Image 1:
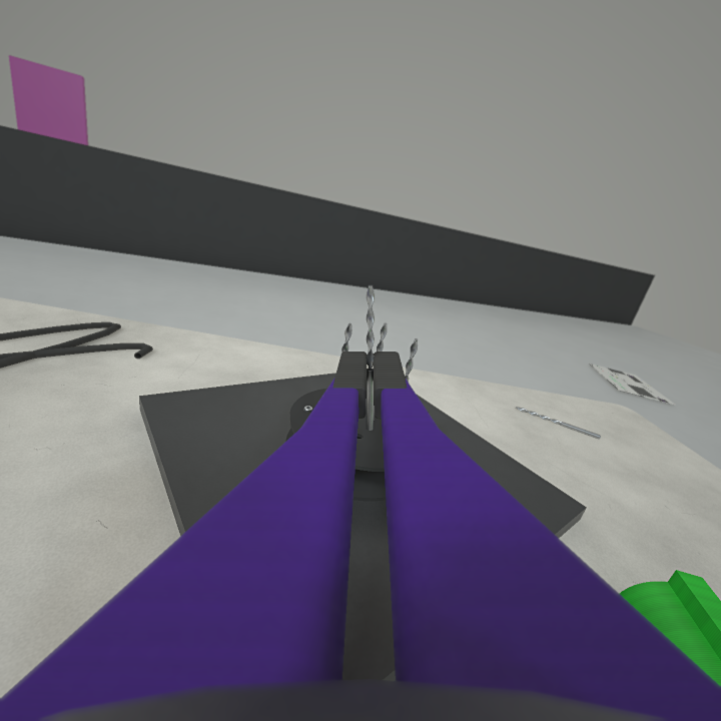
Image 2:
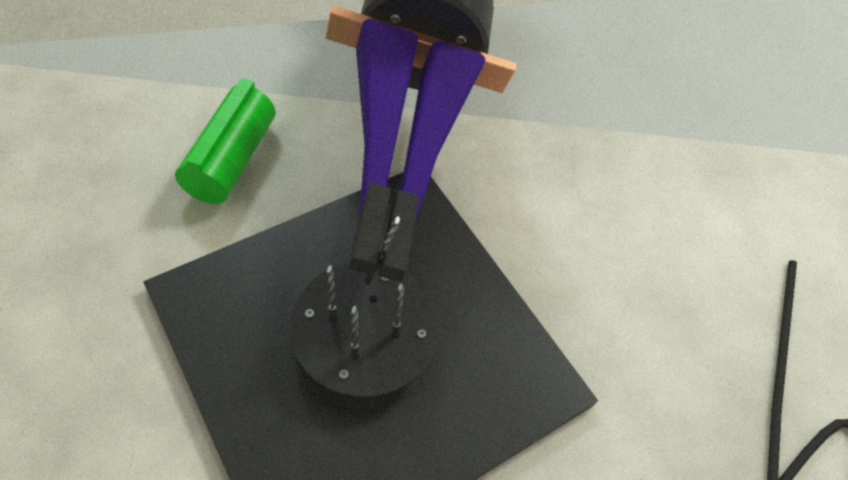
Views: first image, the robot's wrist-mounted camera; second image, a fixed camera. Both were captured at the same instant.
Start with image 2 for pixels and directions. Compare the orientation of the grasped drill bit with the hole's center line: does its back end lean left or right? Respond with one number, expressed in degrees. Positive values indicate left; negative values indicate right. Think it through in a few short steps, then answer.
Lower end at (367, 281)
50 mm back along its center line: (392, 230)
If it were straight, that would be at (368, 218)
The difference has a component of 24.2 px right
At about 2.58 px/mm, that's 24.2 / 2.58 = 9.4 mm
Its back end leans asin(9.4 / 50) = 11° that way, so its lower end points left
So: -11
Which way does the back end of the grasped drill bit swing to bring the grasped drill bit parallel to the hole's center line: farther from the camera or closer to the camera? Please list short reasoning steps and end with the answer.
Lower end at (367, 281)
50 mm back along its center line: (392, 230)
If it were straight, that would be at (368, 218)
The difference has a component of 9.1 px closer to the camera
At about 2.12 px/mm, that's 9.1 / 2.12 = 4.3 mm
Its back end leans asin(4.3 / 50) = 5° that way, so its lower end points farther from the camera
So: farther
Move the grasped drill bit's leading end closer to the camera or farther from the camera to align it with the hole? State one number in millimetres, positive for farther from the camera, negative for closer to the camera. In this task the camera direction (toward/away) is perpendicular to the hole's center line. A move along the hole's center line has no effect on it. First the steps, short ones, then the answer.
Image 2: lower end at (367, 281), hole at (373, 299)
Image 1: lower end at (369, 429), hole at (358, 436)
Let g be the gap along the axis, d the offset away from image 2's camera, and s the offset to the right in image 2
s ≈ -2.8 mm
In image 2 it looks 7.7 mm out along the axis: 0.47 g + 0.88 d + 0.01 s = 7.7
In image 1 it looks 3.7 mm out along the axis: 0.84 g - 0.52 d - 0.13 s = 3.7
Solving: g = 7.1 mm, d = 5.0 mm
So: -5.0
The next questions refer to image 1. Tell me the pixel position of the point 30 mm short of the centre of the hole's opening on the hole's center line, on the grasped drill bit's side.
(372, 373)
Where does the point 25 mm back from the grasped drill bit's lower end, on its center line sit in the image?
(370, 371)
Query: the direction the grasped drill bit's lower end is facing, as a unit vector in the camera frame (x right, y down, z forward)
[0.00, 0.95, 0.30]
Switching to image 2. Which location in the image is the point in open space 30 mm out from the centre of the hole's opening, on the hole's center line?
(374, 265)
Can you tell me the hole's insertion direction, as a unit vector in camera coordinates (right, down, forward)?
[-0.08, 0.54, 0.83]
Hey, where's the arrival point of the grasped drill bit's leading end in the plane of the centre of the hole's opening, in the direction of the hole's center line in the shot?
(367, 289)
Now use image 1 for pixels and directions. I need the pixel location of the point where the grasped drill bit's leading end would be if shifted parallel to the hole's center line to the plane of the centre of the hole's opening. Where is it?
(366, 443)
